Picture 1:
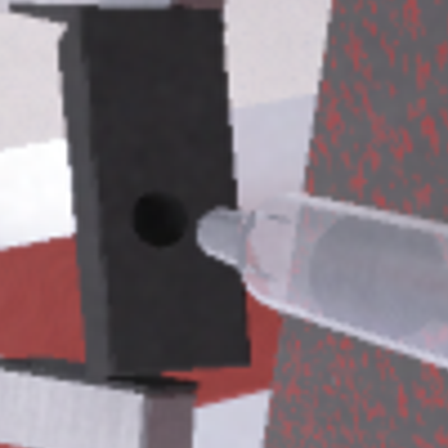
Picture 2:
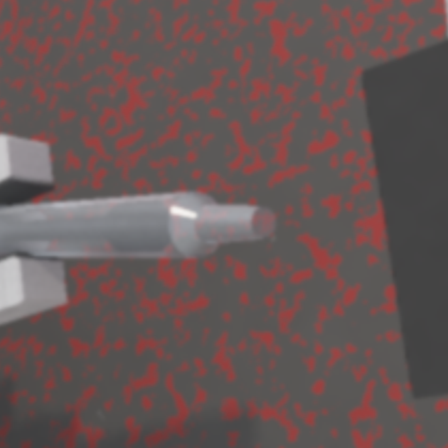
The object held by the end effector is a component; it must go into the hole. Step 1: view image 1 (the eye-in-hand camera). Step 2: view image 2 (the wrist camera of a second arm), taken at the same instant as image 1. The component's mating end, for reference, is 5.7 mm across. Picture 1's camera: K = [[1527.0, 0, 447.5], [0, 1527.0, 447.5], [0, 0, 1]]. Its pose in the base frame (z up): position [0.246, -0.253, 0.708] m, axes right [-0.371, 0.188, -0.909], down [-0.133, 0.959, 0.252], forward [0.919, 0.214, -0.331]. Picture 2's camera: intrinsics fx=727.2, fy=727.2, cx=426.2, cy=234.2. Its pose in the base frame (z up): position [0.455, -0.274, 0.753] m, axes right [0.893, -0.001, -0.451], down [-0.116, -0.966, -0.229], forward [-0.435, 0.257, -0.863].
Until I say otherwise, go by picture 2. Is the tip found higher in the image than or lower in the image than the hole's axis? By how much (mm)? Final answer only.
Higher, 3 mm

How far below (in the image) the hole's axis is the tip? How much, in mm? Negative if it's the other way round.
-3

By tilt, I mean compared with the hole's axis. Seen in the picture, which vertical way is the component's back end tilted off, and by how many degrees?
Up, 9°

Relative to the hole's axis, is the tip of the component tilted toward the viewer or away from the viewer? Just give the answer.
Toward

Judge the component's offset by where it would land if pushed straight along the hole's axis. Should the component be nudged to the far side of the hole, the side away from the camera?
No

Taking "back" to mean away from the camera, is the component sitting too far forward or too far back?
too far back
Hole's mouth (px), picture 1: (159, 219)
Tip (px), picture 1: (219, 232)
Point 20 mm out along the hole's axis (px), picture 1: (197, 197)
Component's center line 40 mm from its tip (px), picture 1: (440, 293)
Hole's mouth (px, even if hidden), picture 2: (405, 210)
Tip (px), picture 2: (263, 222)
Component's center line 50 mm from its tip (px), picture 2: (78, 229)
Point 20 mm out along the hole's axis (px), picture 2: (278, 243)
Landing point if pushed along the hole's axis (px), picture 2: (405, 182)
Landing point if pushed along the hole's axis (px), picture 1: (174, 253)

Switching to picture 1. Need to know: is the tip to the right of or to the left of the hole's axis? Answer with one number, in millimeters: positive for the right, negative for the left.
2

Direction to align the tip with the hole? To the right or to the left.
Left
